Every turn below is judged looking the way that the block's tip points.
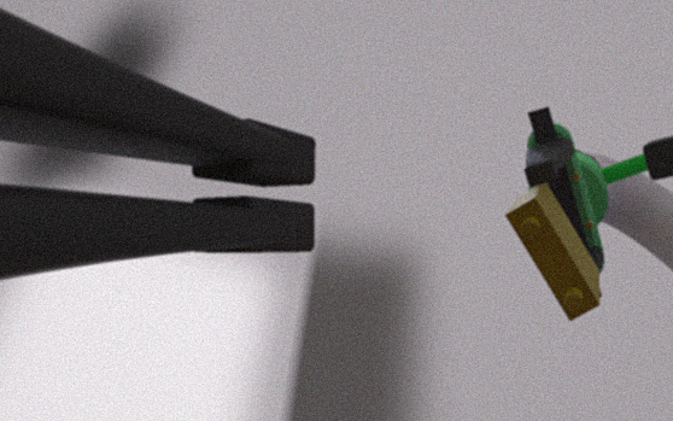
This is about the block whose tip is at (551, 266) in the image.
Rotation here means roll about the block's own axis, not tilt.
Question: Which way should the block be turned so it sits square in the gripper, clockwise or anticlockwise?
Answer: anticlockwise
